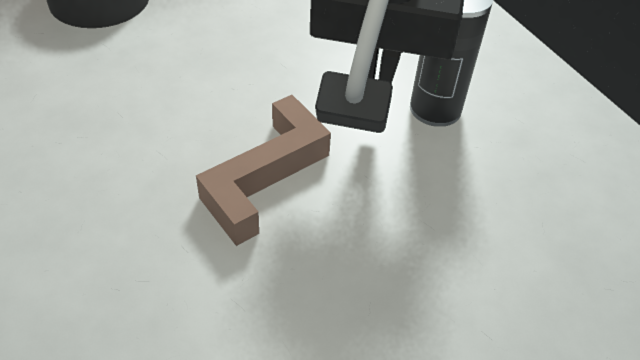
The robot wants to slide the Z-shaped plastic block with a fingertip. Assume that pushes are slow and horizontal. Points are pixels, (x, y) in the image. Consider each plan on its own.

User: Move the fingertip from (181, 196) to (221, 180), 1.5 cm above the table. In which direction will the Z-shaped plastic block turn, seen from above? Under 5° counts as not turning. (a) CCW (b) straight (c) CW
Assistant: b

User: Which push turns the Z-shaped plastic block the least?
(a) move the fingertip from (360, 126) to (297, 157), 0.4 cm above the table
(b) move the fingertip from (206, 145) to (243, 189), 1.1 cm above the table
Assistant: (a)

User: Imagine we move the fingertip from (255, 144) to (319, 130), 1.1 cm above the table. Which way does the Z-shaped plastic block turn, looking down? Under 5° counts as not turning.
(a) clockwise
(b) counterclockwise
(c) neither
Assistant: a

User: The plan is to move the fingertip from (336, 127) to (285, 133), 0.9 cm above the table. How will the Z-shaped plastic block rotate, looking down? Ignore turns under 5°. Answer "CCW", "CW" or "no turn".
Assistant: CCW

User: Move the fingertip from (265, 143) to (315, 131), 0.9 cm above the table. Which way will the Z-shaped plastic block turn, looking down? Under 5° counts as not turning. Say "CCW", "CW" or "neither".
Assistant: CW

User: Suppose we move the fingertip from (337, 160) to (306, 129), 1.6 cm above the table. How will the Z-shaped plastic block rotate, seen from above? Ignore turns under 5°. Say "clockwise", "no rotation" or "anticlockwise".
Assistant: anticlockwise

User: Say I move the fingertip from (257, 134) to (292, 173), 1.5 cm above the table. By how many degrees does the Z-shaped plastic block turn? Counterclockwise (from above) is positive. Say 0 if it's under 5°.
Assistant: -31

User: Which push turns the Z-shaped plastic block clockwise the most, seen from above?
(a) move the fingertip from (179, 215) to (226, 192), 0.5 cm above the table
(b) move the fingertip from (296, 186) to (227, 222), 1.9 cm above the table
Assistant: (b)
